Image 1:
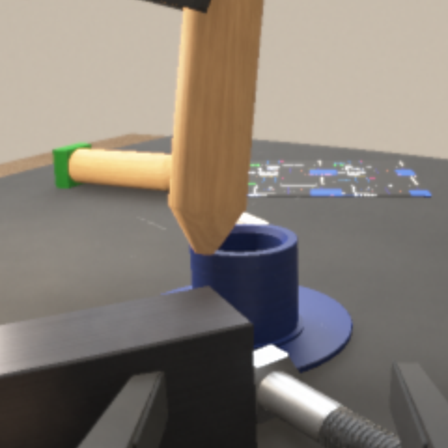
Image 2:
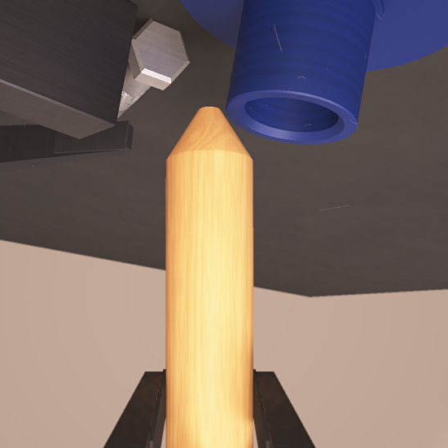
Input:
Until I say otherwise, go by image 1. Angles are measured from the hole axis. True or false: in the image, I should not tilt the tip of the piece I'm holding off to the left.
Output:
True
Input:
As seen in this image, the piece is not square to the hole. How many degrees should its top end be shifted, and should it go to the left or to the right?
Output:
6 degrees, to the left
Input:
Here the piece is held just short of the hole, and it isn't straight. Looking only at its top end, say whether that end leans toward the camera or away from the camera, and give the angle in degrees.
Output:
Away from the camera, 8°
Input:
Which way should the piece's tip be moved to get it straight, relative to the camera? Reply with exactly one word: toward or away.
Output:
away
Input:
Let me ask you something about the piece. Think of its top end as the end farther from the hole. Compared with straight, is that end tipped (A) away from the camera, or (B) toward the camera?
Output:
A
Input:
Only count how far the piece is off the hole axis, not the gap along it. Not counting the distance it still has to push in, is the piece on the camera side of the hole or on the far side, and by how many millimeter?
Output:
On the camera side, 18.9 mm.
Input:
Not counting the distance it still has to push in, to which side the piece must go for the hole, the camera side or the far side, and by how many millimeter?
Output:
To the far side, 18.9 mm.
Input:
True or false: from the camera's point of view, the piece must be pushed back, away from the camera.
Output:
True
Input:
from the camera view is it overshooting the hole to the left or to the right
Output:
to the left
